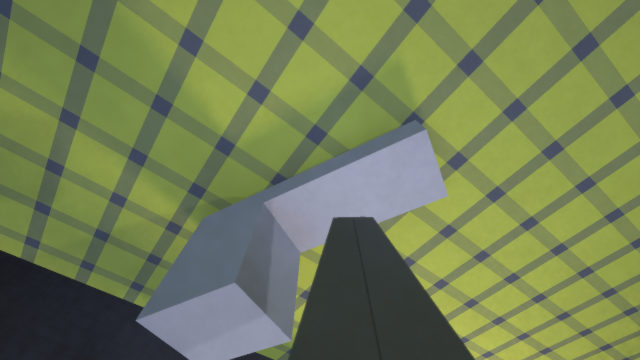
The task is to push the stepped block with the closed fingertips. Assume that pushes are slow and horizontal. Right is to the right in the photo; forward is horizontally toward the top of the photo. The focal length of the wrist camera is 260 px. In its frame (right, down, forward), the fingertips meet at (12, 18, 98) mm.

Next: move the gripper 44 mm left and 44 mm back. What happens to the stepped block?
It slides along with almost no turn.

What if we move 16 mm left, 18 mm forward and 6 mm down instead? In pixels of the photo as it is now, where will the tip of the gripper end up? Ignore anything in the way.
(310, 177)
